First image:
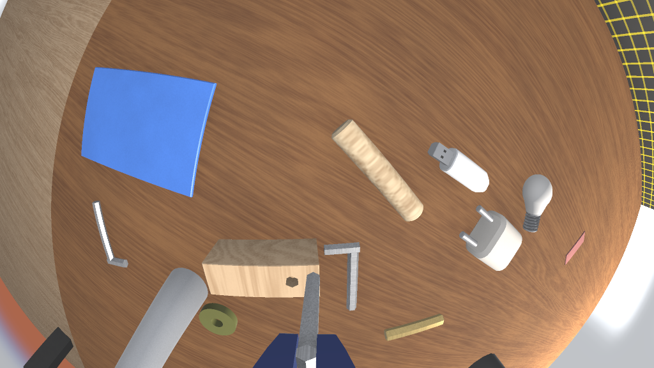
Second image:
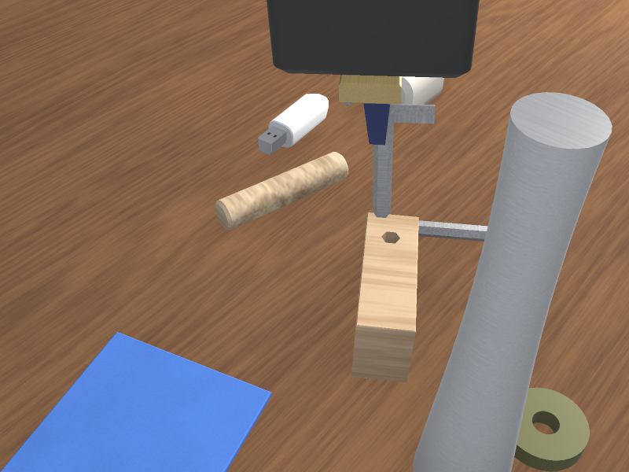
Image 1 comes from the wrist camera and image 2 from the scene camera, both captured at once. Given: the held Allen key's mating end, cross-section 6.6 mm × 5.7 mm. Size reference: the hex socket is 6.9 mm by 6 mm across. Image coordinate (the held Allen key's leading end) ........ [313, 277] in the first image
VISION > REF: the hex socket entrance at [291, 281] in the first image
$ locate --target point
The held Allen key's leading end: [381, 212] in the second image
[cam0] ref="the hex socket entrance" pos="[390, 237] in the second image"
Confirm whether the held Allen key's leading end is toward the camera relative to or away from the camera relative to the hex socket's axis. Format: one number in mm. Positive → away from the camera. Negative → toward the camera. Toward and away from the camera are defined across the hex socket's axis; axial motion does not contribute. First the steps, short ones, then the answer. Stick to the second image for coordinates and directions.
The second image: leading end at [381, 212], hex socket at [390, 237]
The first image: leading end at [313, 277], hex socket at [291, 281]
Let g be the gap along the axis, d the offset away from the second image's camera, and s the offset to the right in the second image
s ≈ -4.3 mm
In the second image it looks 8.7 mm out along the axis: 0.74 g + 0.68 d + 0.01 s = 8.7
In the first image it looks 9.6 mm across the axis (right is positive): 0.99 d + 0.11 s = 9.6
Solving: g = 2.5 mm, d = 10.2 mm
Answer: 10.2
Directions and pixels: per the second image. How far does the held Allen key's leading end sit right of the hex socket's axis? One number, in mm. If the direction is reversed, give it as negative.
-4.3
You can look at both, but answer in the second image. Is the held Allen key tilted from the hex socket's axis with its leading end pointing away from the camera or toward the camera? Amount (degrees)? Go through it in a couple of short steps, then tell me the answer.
Leading end at [381, 212]
30 mm back along its center line: [383, 151]
If it were straight, that would be at [388, 147]
The difference has a component of 4.2 px toward the camera
At about 1.72 px/mm, that's 4.2 / 1.72 = 2.4 mm
Its tail end leans asin(2.4 / 30) = 5° that way, so its leading end points away from the camera
Answer: 5° away
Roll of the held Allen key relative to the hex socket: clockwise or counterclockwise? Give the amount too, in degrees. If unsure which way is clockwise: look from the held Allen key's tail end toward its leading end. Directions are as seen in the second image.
0°
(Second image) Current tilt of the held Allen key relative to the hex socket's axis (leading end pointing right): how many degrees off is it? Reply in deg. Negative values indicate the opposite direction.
3
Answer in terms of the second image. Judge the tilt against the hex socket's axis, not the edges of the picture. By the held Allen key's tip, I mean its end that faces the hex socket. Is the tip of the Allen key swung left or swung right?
It's swung right.
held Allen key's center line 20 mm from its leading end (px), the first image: [311, 304]
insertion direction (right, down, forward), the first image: [-0.09, -0.22, 0.97]
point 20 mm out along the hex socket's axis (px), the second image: [395, 195]
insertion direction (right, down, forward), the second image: [-0.02, 0.73, 0.68]
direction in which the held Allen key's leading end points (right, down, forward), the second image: [0.05, 0.68, 0.73]
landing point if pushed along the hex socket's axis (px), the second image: [381, 217]
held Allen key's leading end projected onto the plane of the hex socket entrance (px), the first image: [313, 274]
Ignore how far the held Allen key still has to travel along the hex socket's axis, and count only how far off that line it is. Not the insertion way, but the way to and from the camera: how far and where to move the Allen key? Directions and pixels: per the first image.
4.7 mm farther from the camera
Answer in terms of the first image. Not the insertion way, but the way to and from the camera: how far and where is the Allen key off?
4.7 mm too close to the camera
